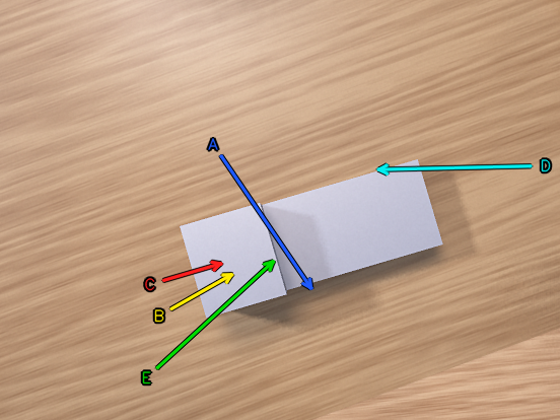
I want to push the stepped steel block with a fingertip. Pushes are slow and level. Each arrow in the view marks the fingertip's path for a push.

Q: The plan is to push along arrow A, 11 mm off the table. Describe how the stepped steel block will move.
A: It slides, and turns counterclockwise by about 45° (seen from above).
